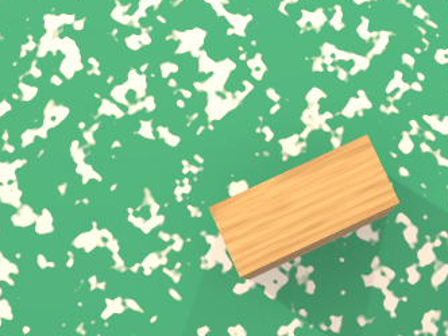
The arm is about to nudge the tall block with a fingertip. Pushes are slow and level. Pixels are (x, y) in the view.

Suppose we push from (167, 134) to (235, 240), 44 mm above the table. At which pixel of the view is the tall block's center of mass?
(304, 211)

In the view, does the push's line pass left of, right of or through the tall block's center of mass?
Left of it

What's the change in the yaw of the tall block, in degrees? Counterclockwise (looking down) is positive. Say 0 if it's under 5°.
44
